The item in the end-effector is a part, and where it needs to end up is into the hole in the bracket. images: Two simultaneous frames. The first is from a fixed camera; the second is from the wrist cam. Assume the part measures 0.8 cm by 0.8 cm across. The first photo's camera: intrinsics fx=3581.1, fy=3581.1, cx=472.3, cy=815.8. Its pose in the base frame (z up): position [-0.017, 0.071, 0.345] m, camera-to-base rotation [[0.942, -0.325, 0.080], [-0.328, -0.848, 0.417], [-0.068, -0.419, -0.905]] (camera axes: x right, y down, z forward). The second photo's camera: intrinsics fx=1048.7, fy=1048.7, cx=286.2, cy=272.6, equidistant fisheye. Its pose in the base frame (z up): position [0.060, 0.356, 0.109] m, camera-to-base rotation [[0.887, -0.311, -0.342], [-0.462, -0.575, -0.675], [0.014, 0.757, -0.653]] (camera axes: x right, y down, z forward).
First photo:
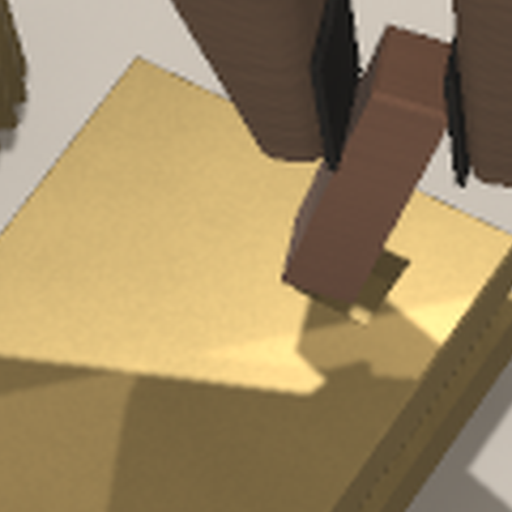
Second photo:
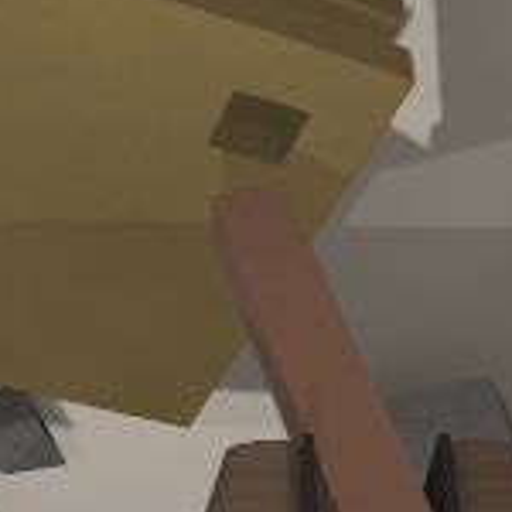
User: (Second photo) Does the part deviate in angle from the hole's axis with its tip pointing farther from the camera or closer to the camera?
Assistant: Closer

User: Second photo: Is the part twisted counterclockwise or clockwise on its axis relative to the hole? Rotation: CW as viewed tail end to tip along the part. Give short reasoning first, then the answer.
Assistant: Across its tip, its midline runs from (214, 216) to (274, 201)
Matched to the hole, that would run from (216, 208) to (271, 208)
So it's rolled about 21° counterclockwise
So: Counterclockwise

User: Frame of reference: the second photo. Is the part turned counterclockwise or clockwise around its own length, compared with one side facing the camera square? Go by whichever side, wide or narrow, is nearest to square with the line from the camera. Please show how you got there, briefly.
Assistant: Across its tip, its midline runs from (214, 216) to (274, 201)
Square to the camera, that would run from (215, 220) to (273, 196)
So it's rolled about 15° clockwise
So: Clockwise

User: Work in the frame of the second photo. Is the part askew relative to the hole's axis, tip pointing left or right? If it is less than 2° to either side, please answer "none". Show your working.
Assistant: Tip at (244, 208)
30 mm back along its center line: (342, 440)
If it were straight, that would be at (240, 438)
The difference has a component of 103.5 px right
At about 10.45 px/mm, that's 103.5 / 10.45 = 9.9 mm
Its tail end leans asin(9.9 / 30) = 19° that way, so its tip points left
So: Left

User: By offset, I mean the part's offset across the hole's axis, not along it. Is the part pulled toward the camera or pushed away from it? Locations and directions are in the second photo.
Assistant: pushed

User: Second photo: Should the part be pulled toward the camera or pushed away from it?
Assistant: pulled

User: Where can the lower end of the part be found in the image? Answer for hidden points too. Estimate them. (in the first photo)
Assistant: (323, 261)

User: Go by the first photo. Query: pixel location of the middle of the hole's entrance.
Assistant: (352, 275)

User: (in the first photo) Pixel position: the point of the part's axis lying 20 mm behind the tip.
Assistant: (363, 181)

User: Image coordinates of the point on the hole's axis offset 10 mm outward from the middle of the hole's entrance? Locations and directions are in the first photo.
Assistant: (342, 222)

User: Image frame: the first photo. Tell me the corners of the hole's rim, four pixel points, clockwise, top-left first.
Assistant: (339, 227), (410, 261), (365, 324), (294, 289)

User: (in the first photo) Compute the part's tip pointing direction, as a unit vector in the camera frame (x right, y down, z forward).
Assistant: [-0.24, 0.25, 0.94]

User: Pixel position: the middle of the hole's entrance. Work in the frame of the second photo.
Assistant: (258, 130)

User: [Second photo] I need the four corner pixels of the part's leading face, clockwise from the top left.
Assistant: (214, 196), (275, 181), (272, 220), (214, 234)

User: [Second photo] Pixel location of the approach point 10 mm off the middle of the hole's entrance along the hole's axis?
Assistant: (257, 191)

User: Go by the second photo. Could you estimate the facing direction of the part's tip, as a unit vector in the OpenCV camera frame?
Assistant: [-0.34, -0.78, 0.52]

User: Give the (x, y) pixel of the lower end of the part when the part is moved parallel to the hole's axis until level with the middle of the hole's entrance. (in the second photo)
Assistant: (245, 156)

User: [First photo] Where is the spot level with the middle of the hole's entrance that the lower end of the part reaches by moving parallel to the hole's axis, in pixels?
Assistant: (332, 305)
